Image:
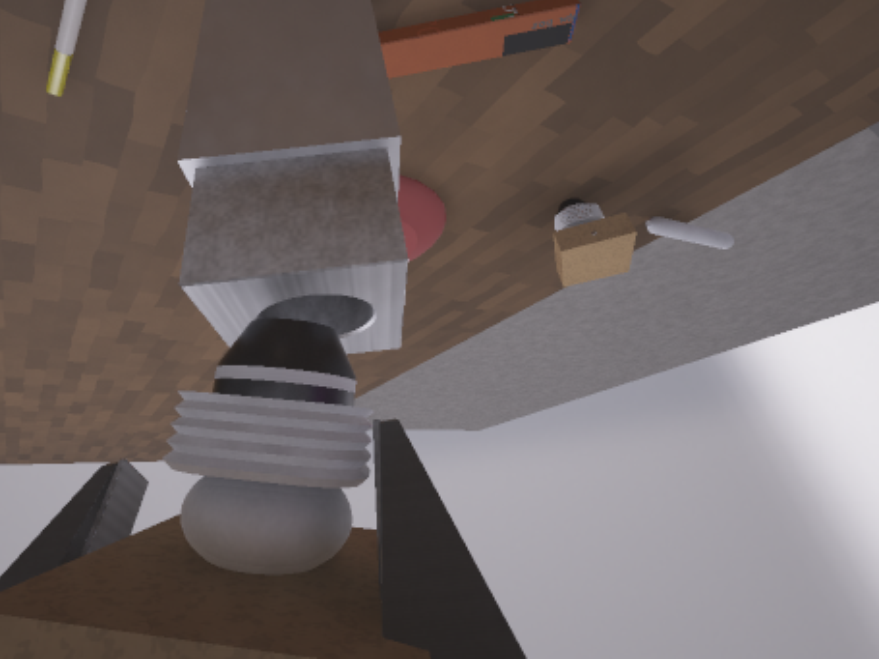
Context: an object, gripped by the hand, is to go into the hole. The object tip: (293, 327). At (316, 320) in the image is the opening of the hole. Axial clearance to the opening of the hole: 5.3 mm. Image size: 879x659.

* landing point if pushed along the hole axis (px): (293, 299)
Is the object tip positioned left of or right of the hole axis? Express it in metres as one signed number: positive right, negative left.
-0.004
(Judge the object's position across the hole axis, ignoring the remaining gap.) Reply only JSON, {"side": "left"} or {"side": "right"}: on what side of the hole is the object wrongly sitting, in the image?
{"side": "left"}
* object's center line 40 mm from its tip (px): (252, 628)
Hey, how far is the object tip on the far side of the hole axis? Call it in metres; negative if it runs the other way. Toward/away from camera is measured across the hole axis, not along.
-0.011
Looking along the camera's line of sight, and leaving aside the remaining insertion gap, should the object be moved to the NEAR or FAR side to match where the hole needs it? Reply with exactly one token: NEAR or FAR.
FAR
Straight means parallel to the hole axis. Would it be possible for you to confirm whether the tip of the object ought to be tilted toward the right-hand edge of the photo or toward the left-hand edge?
It ought to be tilted toward the left-hand edge.
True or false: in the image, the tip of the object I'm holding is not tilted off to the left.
True
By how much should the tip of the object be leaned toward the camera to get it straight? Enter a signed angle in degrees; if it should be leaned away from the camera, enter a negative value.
-11.2°
